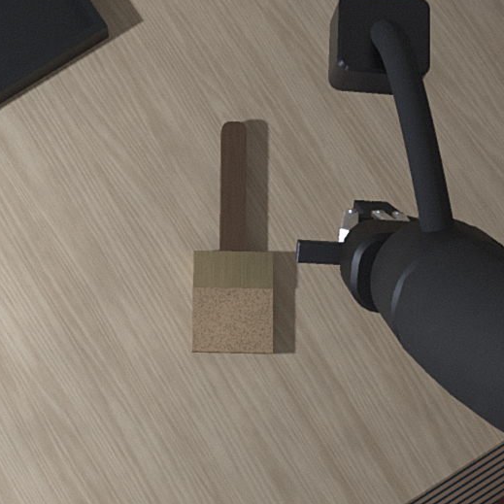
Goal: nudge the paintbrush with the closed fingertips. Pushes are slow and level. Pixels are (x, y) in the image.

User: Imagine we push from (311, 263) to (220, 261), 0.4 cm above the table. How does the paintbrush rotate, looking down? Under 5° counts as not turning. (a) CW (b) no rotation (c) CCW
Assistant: b

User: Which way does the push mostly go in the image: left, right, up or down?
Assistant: left
